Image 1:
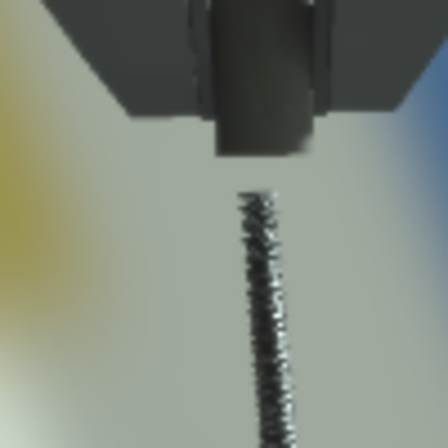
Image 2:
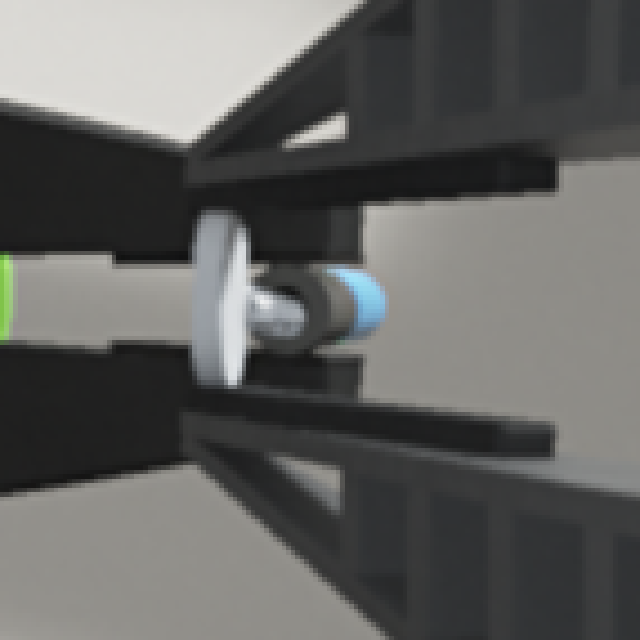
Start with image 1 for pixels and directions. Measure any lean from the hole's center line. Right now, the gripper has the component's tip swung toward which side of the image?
Left

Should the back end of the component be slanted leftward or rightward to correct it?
It should be slanted leftward.

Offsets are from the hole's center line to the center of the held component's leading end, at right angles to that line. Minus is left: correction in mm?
0.9 mm

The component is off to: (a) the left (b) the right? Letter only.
a

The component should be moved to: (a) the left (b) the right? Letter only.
b
